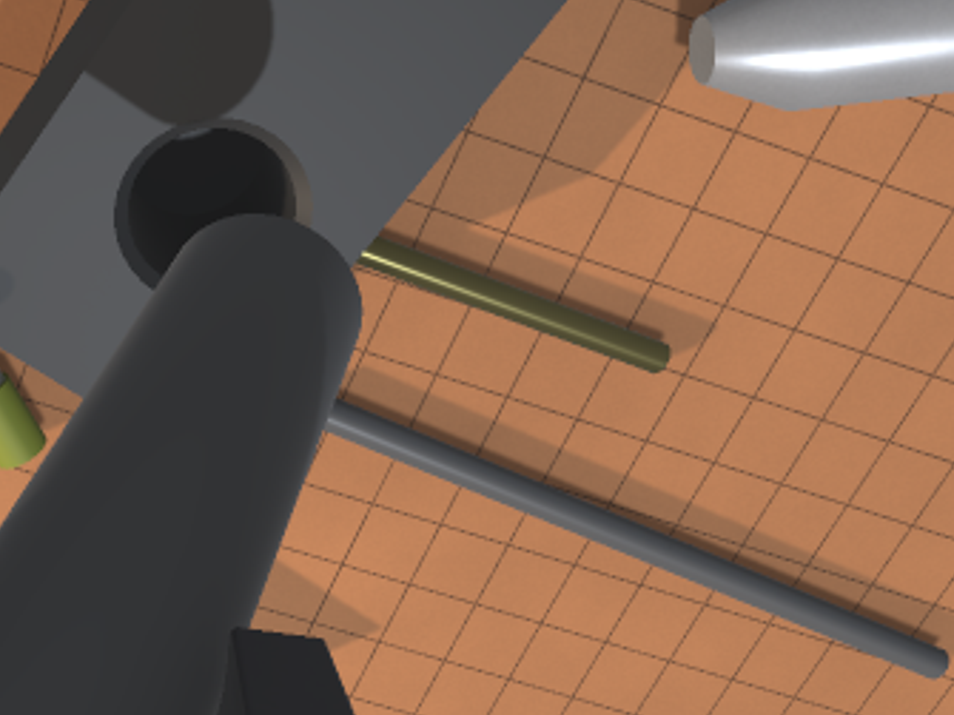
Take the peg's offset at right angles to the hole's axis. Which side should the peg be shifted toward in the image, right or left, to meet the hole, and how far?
Left, 2 mm

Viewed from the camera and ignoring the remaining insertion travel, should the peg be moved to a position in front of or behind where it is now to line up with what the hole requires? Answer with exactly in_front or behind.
behind

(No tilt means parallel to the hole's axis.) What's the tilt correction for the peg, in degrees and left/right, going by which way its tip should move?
20.5° left

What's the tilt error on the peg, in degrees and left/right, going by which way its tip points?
20.5° right
